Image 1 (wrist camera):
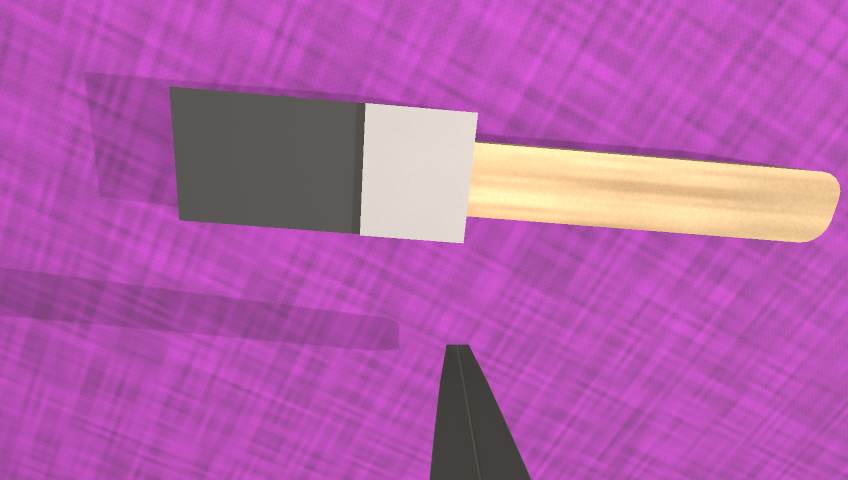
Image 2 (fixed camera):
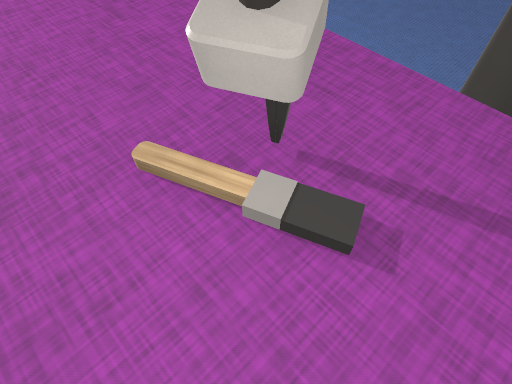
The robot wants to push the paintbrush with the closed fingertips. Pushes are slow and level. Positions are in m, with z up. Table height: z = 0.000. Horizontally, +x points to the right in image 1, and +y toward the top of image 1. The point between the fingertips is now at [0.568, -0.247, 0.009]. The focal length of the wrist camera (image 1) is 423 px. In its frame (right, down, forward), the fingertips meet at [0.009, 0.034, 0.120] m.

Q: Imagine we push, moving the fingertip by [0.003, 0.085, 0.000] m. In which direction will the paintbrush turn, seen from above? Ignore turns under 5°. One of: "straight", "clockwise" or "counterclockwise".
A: clockwise
